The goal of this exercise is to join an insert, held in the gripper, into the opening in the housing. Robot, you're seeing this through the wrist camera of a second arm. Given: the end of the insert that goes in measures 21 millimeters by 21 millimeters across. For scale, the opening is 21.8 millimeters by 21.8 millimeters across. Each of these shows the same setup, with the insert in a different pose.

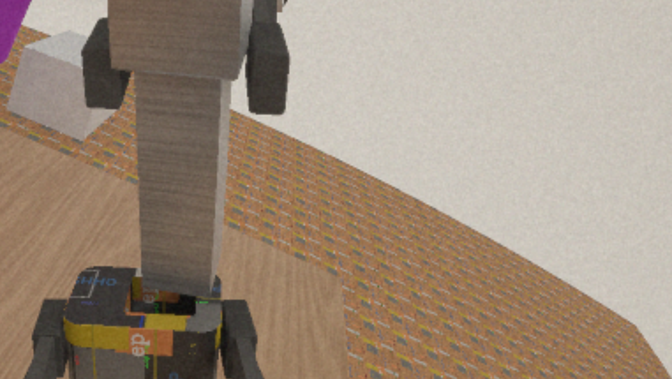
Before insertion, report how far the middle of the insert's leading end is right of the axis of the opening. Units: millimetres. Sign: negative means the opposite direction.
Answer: 6.3
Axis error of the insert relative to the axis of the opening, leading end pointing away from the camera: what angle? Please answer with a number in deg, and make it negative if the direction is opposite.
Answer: 13
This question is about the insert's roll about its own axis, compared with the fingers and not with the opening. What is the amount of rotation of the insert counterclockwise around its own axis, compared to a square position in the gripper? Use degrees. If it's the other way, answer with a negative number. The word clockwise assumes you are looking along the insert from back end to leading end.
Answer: -9
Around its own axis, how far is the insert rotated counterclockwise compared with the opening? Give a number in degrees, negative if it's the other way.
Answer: -9

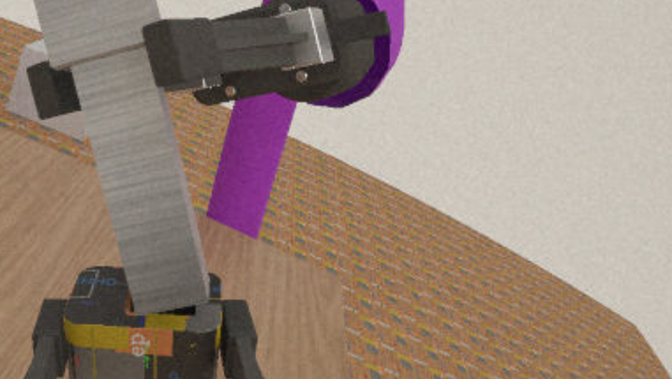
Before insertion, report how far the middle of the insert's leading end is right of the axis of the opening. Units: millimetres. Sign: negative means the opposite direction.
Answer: 3.9
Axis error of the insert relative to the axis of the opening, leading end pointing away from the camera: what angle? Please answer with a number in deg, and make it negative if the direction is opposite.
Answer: -13
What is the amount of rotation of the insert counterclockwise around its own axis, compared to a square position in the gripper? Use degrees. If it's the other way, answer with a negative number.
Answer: 27
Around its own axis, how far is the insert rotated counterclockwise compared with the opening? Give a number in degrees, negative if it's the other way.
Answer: 1

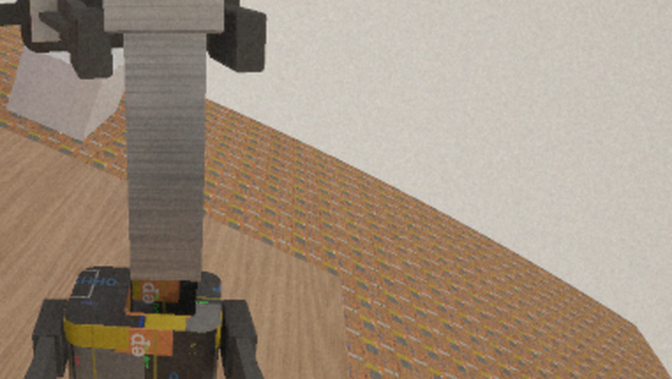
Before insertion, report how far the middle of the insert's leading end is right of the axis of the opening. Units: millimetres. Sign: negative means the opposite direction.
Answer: 1.3
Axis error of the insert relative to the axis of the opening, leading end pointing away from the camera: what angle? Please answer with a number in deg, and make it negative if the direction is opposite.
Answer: 0
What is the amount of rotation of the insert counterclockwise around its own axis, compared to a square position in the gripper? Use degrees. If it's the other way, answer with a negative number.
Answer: -16
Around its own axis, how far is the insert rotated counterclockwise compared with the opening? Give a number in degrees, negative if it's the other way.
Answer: 2

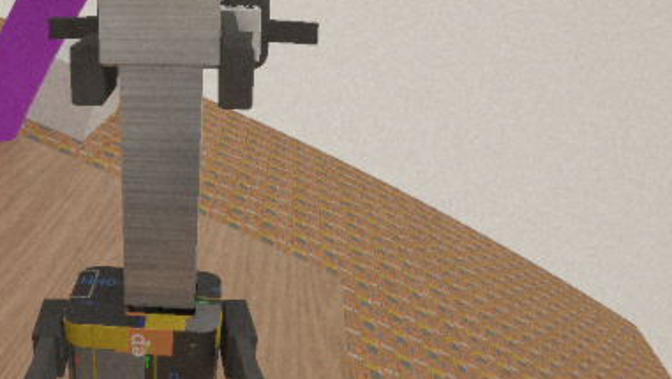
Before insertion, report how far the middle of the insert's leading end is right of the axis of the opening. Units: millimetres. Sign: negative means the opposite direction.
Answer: 0.0
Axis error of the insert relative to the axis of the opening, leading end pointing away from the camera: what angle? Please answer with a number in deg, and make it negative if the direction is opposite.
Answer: 0
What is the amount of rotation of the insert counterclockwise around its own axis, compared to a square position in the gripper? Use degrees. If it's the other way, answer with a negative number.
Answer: 0
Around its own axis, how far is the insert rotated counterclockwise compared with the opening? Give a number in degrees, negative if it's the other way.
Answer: 0

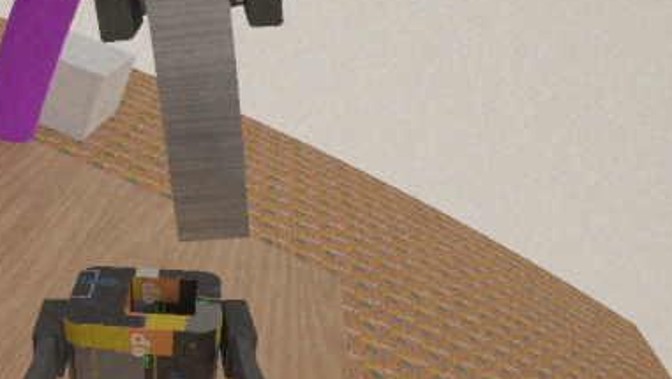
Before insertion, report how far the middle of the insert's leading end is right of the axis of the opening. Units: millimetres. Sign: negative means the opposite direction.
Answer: 15.5
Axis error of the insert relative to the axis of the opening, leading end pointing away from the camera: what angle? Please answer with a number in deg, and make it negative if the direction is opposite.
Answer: 3
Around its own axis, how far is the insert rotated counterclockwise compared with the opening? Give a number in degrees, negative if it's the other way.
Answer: 0

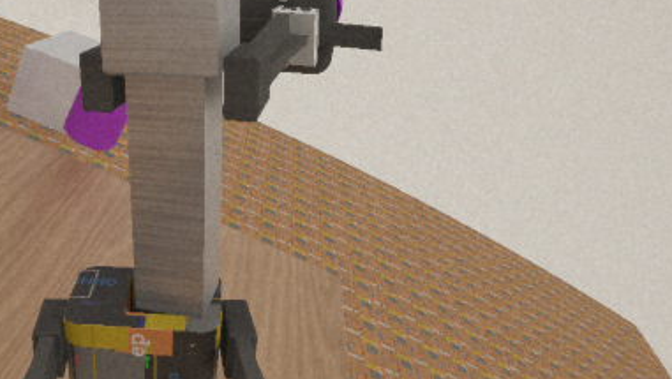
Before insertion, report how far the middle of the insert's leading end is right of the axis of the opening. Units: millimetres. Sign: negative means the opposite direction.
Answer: 5.2
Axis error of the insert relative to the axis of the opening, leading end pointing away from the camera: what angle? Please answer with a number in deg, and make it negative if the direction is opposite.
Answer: 1
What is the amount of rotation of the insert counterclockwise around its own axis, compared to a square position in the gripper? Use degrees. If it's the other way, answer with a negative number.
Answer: 0
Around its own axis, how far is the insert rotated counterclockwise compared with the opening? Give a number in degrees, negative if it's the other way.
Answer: -13

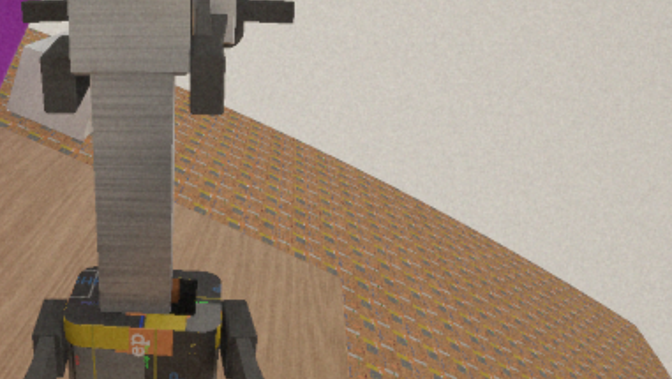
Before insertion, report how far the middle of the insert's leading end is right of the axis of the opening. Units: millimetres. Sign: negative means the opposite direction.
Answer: -7.7
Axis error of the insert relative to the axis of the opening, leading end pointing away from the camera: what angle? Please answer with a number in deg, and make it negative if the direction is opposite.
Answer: 0
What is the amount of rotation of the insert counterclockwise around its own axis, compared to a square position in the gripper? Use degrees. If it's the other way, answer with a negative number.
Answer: 0
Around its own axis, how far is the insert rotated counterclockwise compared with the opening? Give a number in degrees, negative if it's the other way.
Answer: 2

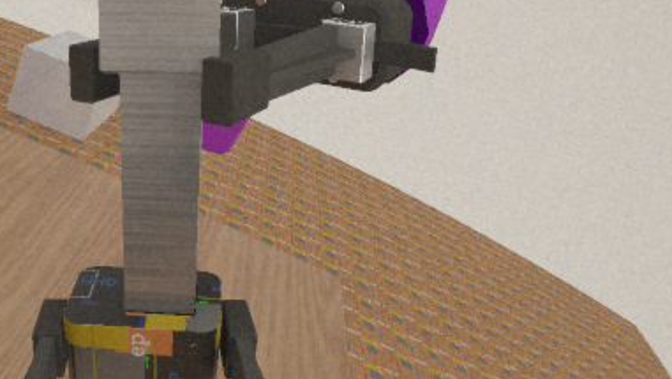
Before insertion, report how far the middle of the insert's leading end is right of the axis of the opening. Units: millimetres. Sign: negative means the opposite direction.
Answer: 0.0
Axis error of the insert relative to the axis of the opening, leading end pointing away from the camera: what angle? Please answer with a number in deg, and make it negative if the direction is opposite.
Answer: 0
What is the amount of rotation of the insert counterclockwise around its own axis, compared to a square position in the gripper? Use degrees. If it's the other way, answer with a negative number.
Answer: 28
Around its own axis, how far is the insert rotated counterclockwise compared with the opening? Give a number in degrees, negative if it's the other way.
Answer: 0
